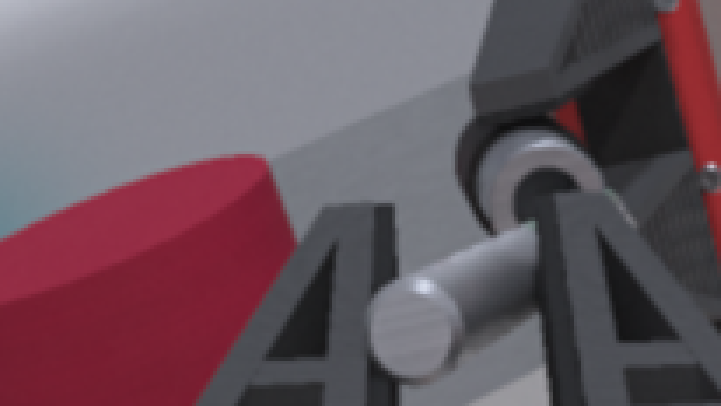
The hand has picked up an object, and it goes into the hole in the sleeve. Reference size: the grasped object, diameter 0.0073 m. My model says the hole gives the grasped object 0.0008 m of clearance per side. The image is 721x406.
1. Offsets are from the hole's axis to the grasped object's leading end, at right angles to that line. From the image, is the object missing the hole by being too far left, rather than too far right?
No
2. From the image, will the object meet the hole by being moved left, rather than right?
Yes
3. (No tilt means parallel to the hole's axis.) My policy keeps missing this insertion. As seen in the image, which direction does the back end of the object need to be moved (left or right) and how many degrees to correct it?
Right, 18 degrees
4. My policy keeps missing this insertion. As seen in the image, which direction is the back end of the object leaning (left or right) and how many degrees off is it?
Left, 18 degrees
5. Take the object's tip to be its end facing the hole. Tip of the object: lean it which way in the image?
Left
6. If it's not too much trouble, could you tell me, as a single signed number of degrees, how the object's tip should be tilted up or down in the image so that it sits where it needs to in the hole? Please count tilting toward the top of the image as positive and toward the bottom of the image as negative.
+2°
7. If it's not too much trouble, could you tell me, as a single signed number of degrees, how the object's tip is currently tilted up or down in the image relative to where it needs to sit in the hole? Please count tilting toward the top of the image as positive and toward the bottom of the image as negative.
-2°
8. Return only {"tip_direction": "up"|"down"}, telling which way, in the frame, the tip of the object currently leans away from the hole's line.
{"tip_direction": "down"}
